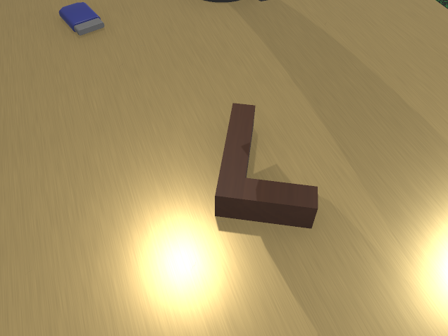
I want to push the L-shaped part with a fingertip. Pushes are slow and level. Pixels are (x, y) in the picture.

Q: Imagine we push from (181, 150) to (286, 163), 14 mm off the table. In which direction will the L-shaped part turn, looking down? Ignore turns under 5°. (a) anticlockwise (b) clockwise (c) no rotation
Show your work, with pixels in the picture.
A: In the picture, it goes mostly right.
The center of mass is at (250, 172).
The push's line passes above the center of mass.
Pushing right, above the center of mass, turns it clockwise.
Answer: b
